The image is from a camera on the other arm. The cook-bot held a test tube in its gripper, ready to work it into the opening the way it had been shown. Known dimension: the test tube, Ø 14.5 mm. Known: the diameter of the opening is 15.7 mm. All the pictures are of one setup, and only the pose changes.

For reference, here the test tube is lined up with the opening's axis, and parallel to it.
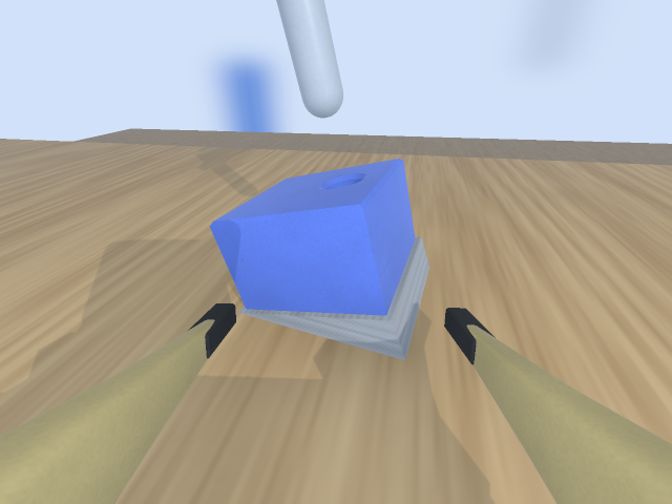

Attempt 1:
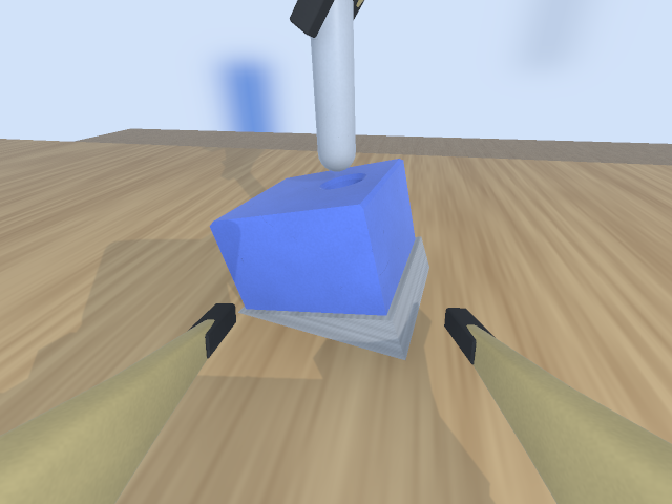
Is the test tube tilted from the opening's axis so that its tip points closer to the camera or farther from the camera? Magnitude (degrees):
1 degree closer
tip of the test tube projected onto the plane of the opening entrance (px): [339, 180]

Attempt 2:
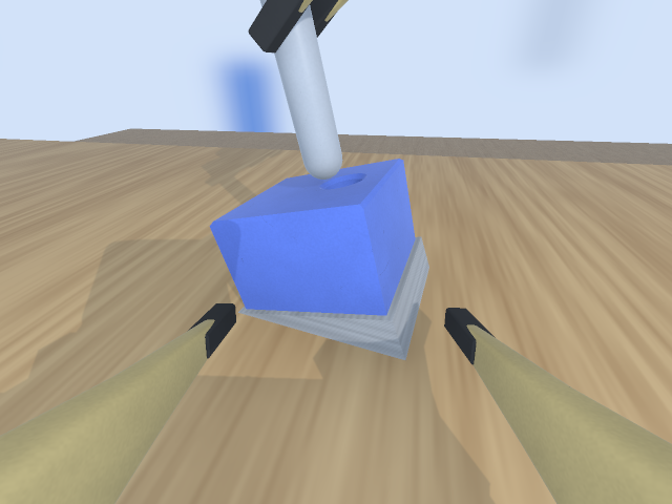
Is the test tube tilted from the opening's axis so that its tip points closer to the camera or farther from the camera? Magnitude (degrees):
0 degrees
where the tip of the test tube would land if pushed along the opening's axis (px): [329, 185]

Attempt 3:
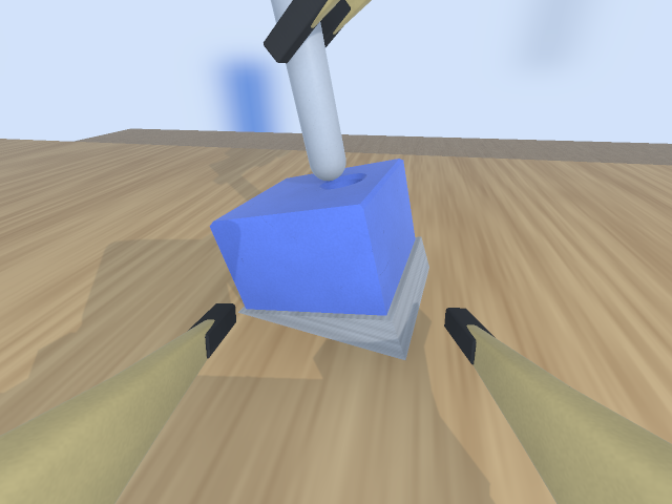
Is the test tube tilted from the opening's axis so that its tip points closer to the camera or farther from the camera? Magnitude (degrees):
1 degree farther
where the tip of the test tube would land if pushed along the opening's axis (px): [331, 180]
